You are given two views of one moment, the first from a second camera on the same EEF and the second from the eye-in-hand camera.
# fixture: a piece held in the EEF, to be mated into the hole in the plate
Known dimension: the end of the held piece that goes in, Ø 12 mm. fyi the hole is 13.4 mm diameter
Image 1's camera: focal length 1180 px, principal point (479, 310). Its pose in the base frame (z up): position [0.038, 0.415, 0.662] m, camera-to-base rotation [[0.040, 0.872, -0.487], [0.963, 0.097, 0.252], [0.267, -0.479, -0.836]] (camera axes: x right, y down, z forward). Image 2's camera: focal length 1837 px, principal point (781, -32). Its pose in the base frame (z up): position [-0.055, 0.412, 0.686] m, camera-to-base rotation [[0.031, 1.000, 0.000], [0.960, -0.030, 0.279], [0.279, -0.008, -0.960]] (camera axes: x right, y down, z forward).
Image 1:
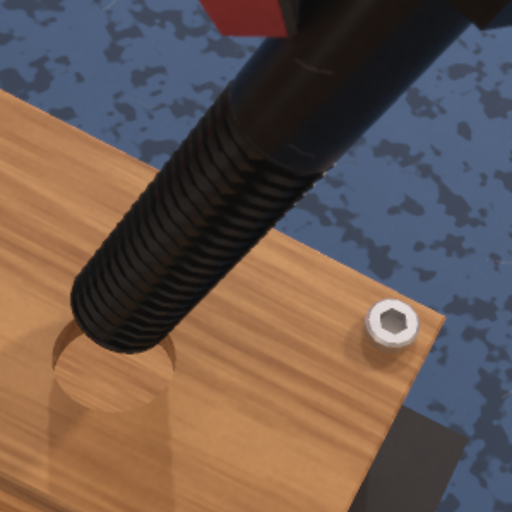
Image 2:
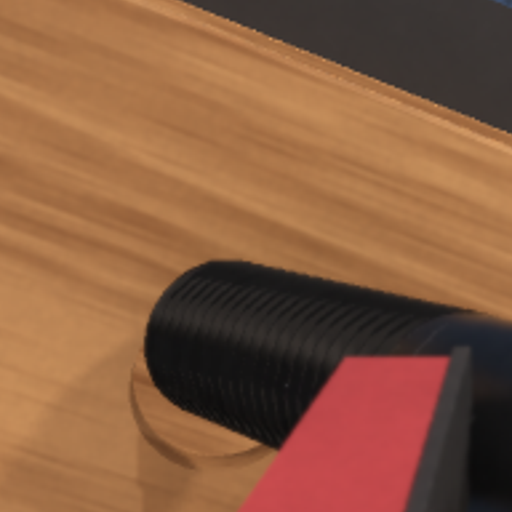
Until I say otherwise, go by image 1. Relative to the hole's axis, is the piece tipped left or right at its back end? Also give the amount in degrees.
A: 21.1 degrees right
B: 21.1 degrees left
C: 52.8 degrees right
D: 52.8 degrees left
A

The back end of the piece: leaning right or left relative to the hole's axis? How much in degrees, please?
right, 21.1 degrees

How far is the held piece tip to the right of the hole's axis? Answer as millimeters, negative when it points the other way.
0

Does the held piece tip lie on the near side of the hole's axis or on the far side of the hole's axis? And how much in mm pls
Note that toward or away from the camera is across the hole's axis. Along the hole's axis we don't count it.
far side, 4 mm

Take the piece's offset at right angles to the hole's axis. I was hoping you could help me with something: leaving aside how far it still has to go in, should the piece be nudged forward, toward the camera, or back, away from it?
forward
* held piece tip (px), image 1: (119, 308)
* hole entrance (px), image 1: (114, 357)
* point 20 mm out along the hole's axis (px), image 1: (116, 267)
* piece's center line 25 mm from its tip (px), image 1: (218, 196)
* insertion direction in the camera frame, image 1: [-0.27, 0.48, 0.84]
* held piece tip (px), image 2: (218, 337)
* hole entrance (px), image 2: (220, 385)
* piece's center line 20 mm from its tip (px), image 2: (325, 370)
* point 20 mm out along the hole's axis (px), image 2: (216, 447)
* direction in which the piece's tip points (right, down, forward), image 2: [-0.60, 0.05, 0.80]
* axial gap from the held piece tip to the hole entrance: 4 mm
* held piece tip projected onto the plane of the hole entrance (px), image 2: (219, 328)
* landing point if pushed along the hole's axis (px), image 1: (119, 323)

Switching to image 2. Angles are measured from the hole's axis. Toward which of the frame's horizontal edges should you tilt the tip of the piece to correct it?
Toward the top edge

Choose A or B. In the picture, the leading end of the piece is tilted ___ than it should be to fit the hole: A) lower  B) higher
A
